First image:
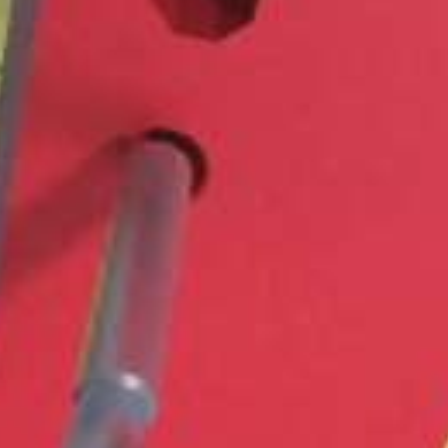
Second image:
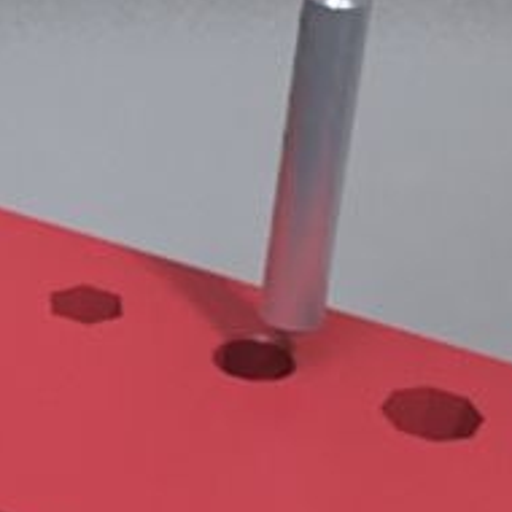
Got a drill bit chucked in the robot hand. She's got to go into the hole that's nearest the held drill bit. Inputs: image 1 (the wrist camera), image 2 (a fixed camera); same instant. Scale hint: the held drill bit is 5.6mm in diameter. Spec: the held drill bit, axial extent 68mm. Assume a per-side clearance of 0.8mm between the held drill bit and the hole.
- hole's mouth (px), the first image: (162, 170)
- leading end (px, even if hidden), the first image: (157, 168)
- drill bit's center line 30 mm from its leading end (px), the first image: (114, 404)
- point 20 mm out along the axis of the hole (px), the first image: (147, 315)
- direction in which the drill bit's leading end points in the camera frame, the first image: [0.03, -0.68, 0.74]
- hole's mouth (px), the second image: (254, 357)
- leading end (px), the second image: (290, 321)
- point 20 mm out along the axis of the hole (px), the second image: (279, 150)
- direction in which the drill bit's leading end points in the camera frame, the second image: [-0.11, 0.91, 0.39]
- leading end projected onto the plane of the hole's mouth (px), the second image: (284, 362)
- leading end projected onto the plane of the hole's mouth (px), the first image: (160, 141)

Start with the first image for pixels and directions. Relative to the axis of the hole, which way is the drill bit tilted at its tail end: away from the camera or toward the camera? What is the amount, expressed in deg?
toward, 0.6 degrees

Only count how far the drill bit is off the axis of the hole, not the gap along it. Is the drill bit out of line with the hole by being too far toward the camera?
Yes

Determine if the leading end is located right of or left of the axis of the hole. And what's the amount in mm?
left, 0.4 mm

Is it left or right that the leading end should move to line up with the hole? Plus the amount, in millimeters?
right, 0.4 mm

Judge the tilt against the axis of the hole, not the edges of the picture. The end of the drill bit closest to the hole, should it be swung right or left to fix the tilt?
It should be swung left.

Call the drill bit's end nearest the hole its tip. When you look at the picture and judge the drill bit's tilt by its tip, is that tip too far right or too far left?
The tip is too far right.

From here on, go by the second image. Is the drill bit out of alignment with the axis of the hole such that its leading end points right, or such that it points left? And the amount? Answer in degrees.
left, 1.0 degrees

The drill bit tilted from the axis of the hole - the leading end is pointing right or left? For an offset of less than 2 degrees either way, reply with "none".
none
